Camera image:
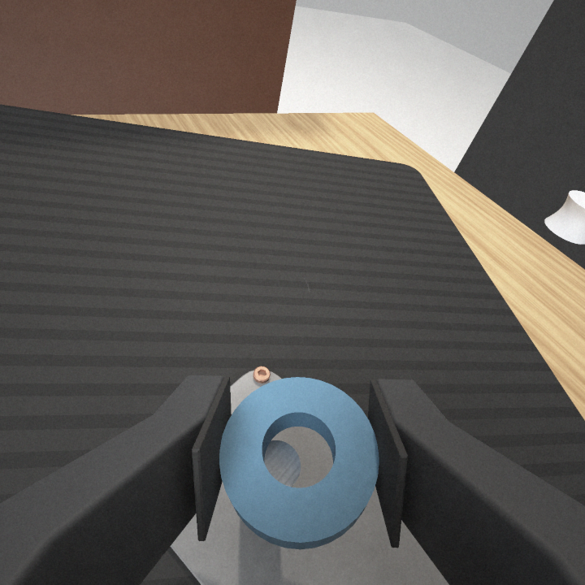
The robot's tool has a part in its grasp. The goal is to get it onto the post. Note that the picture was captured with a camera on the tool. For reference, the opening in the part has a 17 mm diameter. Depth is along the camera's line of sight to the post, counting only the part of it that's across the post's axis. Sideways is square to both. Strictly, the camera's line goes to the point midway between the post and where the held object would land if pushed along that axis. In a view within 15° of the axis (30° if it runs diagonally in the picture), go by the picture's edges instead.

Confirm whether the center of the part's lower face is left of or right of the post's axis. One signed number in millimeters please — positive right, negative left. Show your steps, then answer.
Leading end at (298, 460), post at (277, 464)
Gap along the axis ≈ 5.4 mm
Pushed straight on, it lands at (294, 467)
Its miss has a component of 15.8 px right
Scale that way ≈ 4.01 px/mm
Offset = 15.8 / 4.01 = 3.9 mm
So: 3.9
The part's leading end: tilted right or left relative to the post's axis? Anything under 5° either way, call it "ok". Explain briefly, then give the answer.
Leading end at (298, 460)
10 mm back along its center line: (298, 444)
If it were straight, that would be at (308, 445)
The difference has a component of 8.3 px left
At about 4.55 px/mm, that's 8.3 / 4.55 = 1.8 mm
Its top leans asin(1.8 / 10) = 10° that way, so its leading end points right
So: right
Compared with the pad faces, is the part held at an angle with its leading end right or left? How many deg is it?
0°
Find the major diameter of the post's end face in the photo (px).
51 px
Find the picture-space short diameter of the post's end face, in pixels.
47 px
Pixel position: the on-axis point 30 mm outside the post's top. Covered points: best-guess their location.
(303, 414)
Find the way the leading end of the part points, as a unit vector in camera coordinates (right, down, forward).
[0.01, 0.68, 0.73]
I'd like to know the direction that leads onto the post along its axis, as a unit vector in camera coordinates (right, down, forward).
[-0.20, 0.67, 0.72]
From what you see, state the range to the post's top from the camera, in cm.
10.3 cm
